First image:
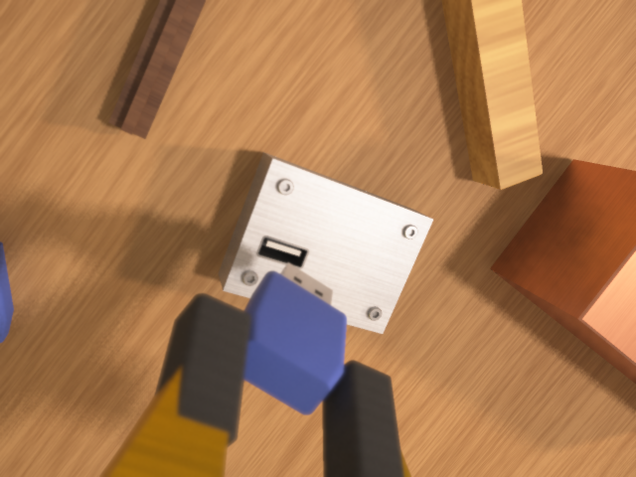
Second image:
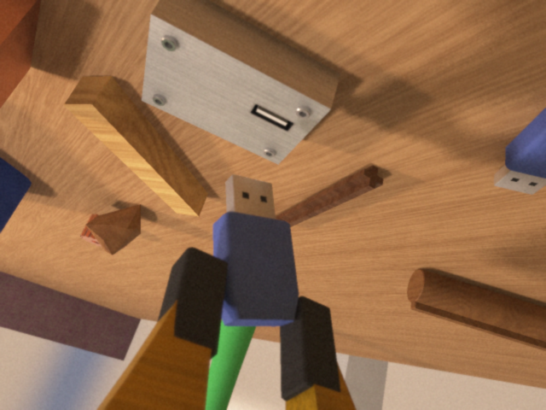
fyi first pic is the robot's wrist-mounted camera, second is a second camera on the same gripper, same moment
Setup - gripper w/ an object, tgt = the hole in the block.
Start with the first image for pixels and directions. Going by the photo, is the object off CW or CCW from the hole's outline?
It's off 10° CW.
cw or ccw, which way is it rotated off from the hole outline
cw
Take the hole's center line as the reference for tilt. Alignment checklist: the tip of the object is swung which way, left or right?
right
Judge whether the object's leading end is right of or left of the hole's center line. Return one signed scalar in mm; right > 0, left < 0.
0
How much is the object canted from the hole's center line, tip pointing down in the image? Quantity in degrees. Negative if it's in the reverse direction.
-2
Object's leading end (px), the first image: x=305, y=283
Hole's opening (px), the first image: x=283, y=252
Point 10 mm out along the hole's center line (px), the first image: x=292, y=265
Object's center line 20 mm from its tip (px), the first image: x=293, y=327
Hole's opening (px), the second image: x=272, y=117
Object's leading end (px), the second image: x=248, y=182
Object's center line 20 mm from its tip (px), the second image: x=254, y=253
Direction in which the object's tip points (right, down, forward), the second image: [-0.10, -0.88, 0.46]
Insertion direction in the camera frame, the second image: [0.27, -0.87, 0.42]
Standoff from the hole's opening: 22 mm
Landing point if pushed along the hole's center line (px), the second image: x=271, y=117
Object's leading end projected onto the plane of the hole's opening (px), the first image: x=283, y=252
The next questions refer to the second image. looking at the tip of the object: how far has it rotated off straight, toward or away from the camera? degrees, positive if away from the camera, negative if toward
+7°
